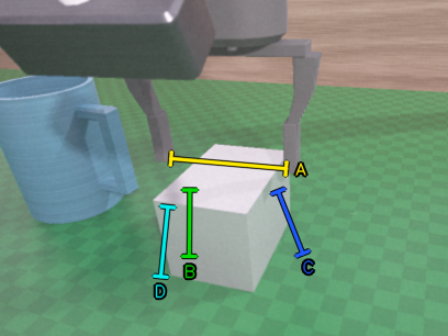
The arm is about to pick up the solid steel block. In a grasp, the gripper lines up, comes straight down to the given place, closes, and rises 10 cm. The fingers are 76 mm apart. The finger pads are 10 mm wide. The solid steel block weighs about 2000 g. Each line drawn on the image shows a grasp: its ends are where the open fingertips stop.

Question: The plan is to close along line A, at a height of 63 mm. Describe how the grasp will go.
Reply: The fingers miss it, and close on air.
